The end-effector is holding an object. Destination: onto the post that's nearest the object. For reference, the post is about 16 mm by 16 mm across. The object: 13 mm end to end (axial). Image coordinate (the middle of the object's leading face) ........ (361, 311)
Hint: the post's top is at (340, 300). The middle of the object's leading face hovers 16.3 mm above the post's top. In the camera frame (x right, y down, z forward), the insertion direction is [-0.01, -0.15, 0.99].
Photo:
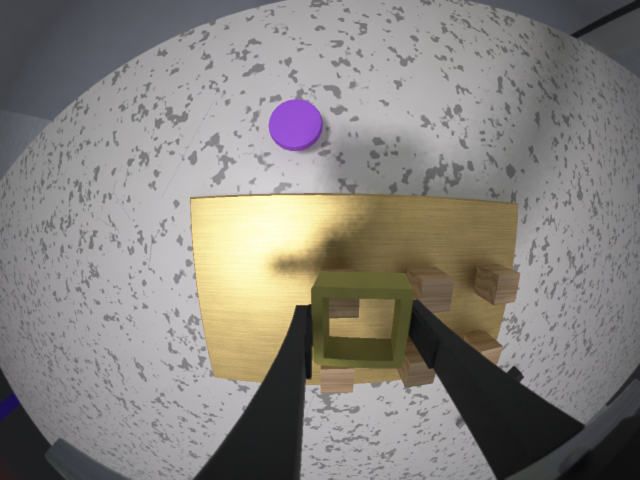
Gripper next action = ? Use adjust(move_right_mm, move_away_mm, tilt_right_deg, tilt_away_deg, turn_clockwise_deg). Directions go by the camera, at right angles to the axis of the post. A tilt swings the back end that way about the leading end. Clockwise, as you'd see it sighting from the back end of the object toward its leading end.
adjust(-6.5, 0.8, 11, -1, 1)
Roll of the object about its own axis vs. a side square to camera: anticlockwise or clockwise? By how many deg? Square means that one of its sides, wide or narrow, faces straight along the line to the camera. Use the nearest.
0°
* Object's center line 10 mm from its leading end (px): (360, 326)
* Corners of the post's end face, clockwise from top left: (320, 282), (360, 282), (358, 317), (320, 318)
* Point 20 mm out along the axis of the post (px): (345, 323)
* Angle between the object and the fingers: 11°
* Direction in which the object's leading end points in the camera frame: [0.17, -0.22, 0.96]
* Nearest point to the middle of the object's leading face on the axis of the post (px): (344, 318)
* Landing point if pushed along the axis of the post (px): (355, 294)
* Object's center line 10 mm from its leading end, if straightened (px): (366, 324)
